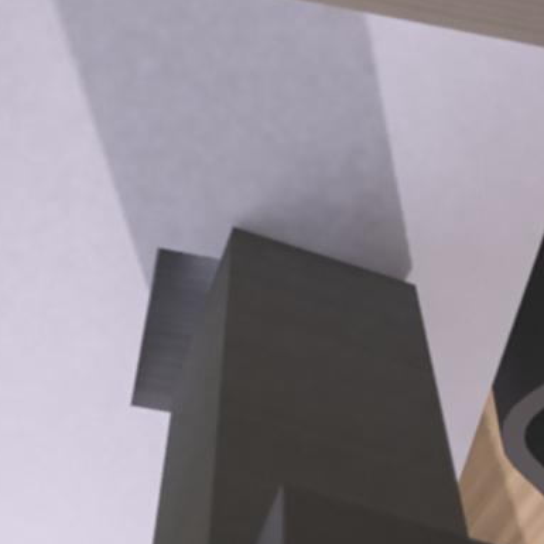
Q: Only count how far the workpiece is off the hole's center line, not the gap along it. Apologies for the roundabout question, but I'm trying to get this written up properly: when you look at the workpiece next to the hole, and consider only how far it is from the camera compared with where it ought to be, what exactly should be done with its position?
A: Move it farther from the camera
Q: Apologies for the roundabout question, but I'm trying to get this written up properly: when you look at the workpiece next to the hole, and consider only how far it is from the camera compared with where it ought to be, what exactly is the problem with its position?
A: It's too close to the camera
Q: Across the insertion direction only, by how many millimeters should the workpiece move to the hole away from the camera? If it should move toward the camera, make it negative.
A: +2.8 mm
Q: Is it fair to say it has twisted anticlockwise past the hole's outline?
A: No
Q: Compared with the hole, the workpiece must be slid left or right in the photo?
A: Left
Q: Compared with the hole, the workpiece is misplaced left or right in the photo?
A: Right
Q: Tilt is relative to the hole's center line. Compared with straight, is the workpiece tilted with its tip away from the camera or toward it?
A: It's tilted with its tip away from the camera.
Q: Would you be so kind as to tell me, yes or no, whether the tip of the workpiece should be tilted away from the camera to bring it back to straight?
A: No
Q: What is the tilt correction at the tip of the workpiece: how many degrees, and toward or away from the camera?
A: 6.8° toward the camera
